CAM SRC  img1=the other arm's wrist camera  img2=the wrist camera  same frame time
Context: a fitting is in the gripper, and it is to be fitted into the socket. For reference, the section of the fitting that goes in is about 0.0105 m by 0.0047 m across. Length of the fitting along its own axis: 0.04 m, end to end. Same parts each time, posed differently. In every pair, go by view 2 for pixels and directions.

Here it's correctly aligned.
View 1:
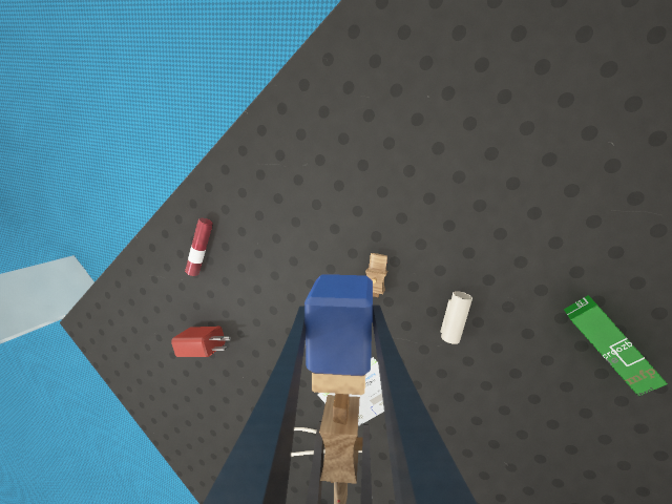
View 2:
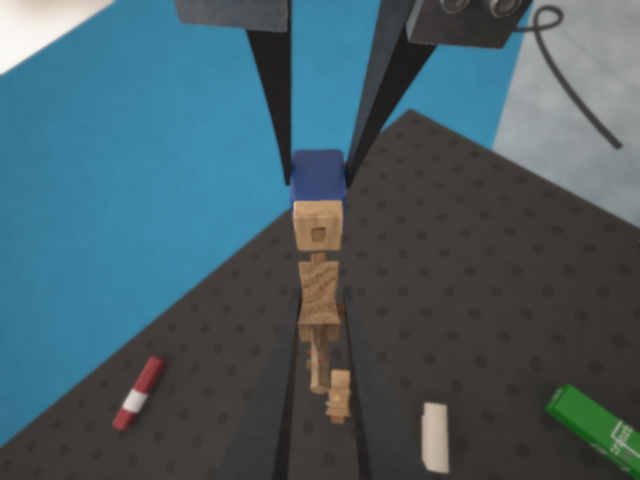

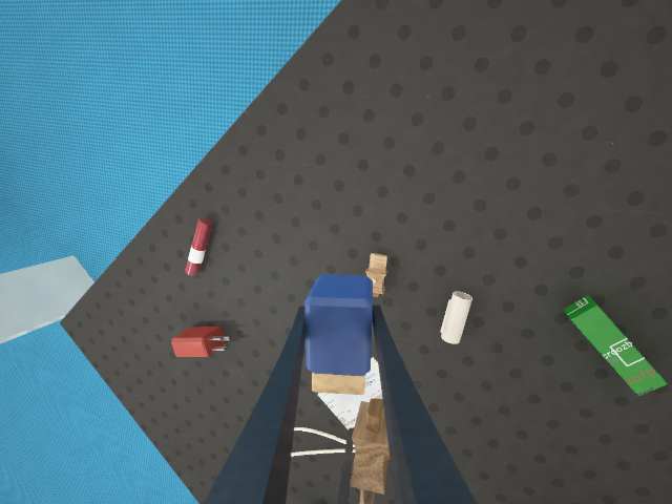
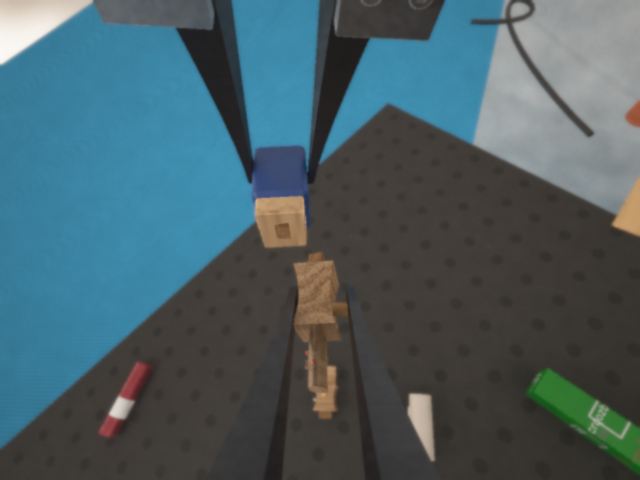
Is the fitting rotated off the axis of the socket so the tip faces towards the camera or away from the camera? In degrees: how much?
0°
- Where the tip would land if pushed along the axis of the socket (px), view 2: x=315, y=229
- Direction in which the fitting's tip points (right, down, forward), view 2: [-0.02, -0.86, 0.50]

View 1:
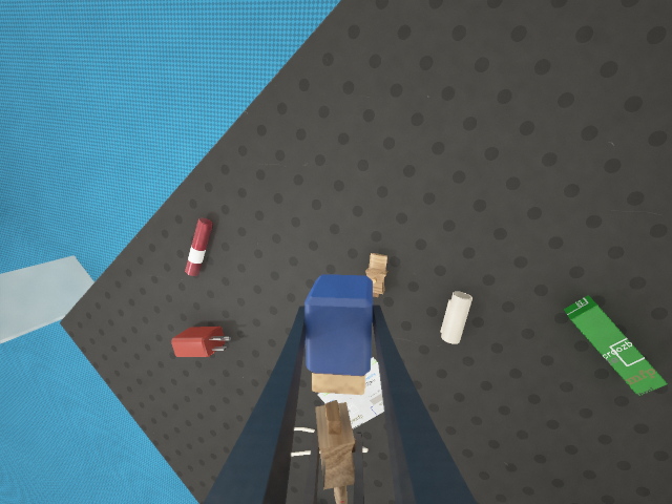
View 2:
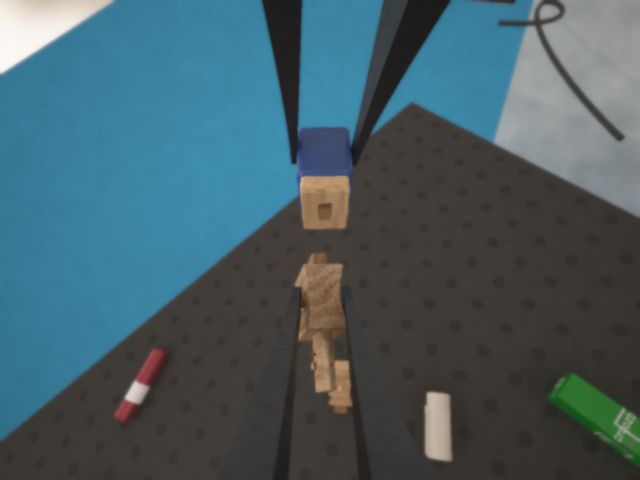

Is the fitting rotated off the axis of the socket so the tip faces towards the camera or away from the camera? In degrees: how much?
5° towards
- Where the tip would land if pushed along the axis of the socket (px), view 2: x=316, y=217
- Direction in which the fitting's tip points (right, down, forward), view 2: [-0.08, -0.90, 0.42]

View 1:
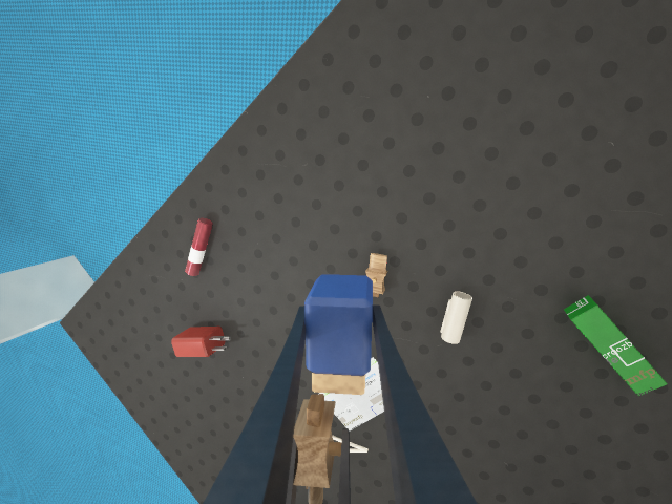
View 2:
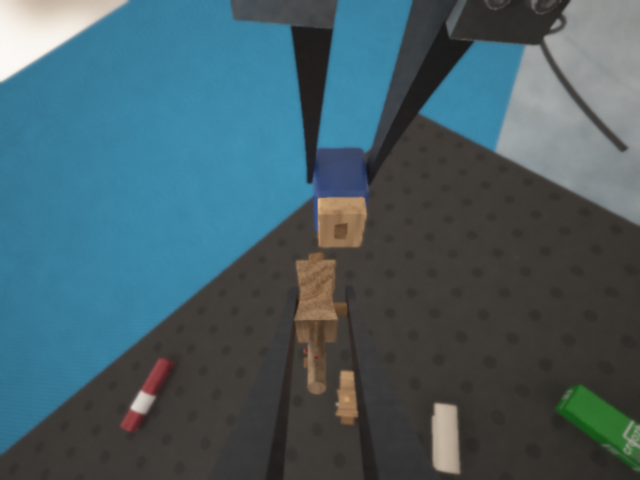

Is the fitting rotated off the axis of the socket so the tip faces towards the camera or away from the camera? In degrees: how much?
3° away
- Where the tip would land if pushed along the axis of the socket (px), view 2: x=316, y=232
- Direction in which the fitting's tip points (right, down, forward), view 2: [-0.02, -0.83, 0.56]

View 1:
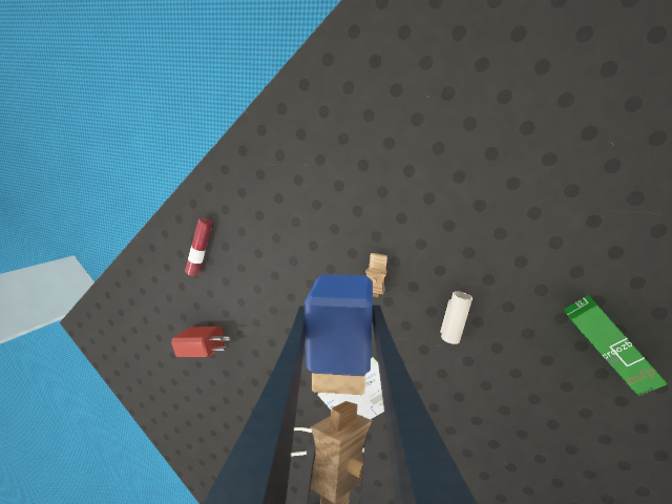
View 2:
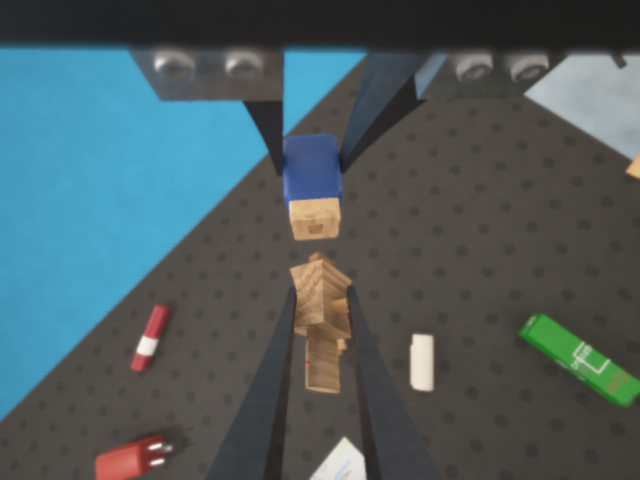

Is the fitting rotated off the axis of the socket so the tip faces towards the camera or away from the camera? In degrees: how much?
14° away
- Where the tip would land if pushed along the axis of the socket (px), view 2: x=319, y=227
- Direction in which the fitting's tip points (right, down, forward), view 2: [-0.02, -0.86, 0.50]
